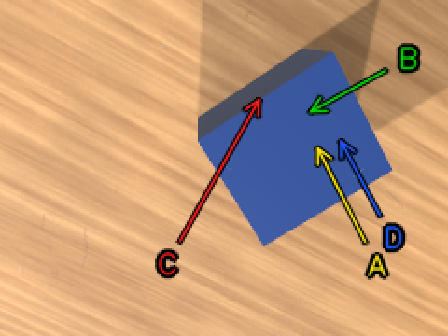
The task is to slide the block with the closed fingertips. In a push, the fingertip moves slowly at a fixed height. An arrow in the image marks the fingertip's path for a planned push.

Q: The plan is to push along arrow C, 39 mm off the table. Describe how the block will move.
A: It slides, and turns clockwise by about 35° (seen from above).
